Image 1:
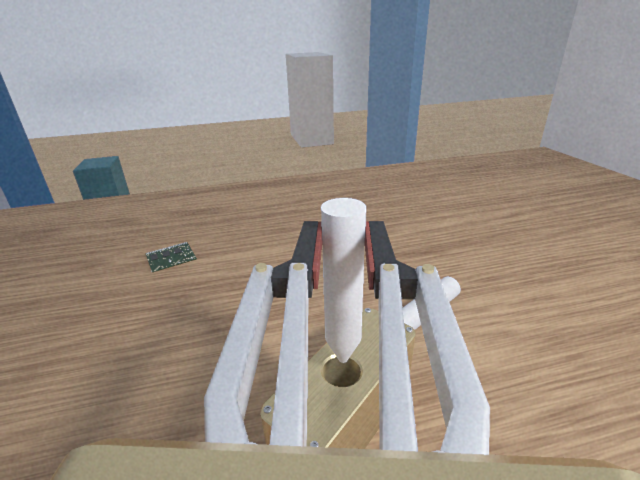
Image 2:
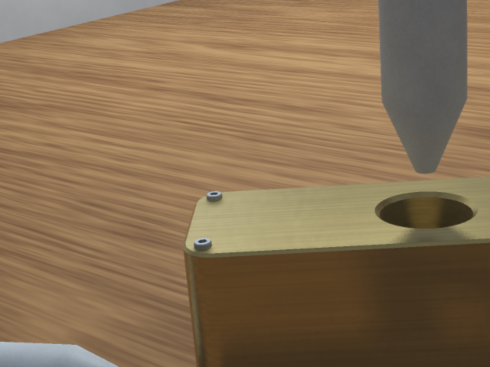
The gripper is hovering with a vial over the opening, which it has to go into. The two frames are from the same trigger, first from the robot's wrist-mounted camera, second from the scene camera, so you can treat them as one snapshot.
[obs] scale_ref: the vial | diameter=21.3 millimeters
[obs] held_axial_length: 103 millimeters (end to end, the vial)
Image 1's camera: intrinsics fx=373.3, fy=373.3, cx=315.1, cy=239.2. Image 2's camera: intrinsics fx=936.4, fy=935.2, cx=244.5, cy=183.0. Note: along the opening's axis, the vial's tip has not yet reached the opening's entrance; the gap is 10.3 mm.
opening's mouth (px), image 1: (341, 369)
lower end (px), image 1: (343, 359)
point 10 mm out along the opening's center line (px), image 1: (341, 358)
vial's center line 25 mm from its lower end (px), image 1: (343, 328)
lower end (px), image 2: (425, 170)
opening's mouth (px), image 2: (425, 209)
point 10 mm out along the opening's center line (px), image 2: (425, 173)
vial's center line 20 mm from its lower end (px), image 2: (424, 95)
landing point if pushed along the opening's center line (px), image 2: (426, 207)
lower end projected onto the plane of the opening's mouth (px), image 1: (343, 371)

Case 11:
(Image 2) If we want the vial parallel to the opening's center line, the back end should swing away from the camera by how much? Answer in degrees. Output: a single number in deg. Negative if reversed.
0

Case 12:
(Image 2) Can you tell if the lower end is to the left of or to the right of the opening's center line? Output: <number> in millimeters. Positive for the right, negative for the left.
+0.1

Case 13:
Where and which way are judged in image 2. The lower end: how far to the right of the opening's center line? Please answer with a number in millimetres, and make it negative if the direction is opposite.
+0.1

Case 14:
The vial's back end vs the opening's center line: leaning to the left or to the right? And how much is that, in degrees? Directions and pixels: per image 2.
0°

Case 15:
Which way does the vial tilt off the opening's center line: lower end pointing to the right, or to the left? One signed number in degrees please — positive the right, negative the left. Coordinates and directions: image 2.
0

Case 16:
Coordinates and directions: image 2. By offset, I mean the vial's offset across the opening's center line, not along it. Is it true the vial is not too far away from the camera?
No

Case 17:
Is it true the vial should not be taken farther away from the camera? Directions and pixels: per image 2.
Yes
